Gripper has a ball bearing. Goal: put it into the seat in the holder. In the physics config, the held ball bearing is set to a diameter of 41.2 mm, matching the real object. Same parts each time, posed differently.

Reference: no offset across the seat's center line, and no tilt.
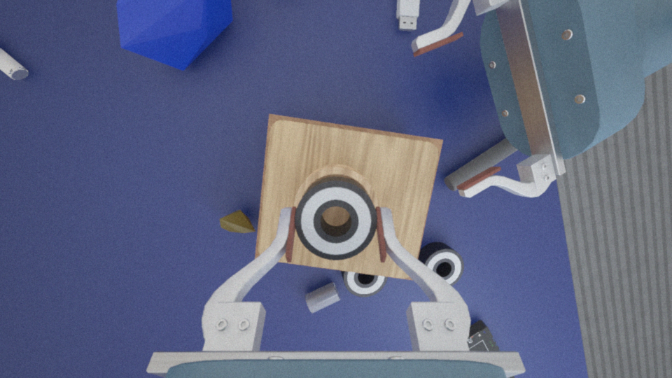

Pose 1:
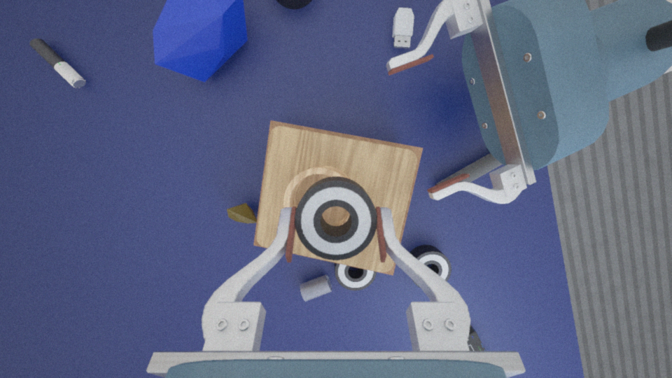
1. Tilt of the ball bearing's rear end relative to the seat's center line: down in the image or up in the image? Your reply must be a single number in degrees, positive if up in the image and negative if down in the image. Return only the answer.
-1.3
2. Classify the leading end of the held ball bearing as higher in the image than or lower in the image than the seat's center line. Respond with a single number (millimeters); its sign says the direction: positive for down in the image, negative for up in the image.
-1.8
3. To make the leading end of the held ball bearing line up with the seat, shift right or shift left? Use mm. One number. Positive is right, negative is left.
-14.4
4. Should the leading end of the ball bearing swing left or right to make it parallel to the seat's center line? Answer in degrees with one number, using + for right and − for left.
5.5

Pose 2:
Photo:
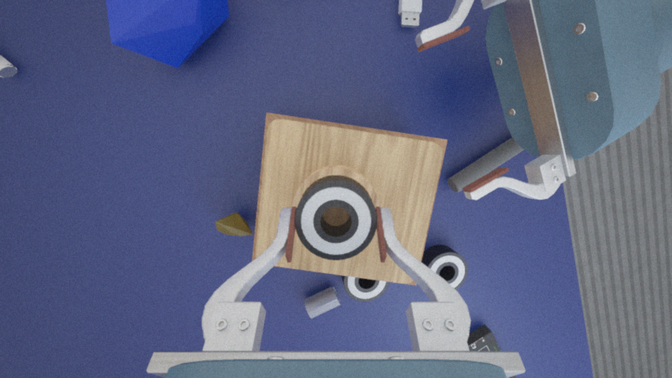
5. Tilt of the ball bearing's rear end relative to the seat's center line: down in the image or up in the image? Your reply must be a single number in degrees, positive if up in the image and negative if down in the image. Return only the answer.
-0.1
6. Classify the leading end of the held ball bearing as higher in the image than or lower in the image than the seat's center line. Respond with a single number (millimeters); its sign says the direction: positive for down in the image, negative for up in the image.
0.1
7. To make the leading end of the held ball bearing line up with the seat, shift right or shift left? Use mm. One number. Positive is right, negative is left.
0.0
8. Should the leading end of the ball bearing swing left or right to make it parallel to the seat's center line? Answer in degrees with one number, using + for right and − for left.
0.0
